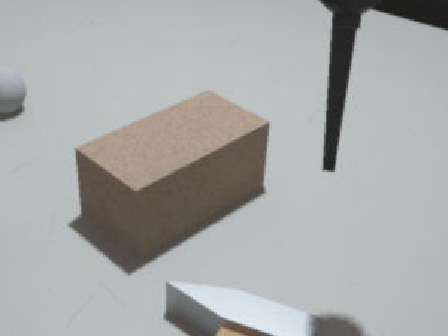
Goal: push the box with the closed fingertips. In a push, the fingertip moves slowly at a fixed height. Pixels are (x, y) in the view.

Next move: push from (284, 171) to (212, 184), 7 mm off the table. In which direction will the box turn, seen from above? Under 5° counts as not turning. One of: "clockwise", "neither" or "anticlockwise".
neither
